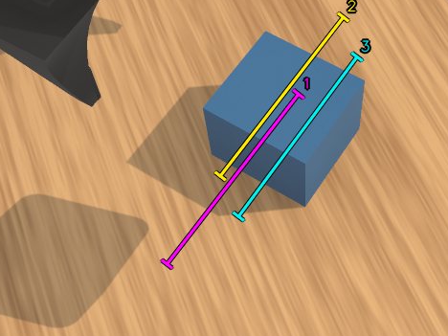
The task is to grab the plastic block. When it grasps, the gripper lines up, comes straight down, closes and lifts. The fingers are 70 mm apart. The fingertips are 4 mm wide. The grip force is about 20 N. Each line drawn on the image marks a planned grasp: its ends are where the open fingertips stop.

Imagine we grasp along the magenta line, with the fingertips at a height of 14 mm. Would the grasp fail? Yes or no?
Yes
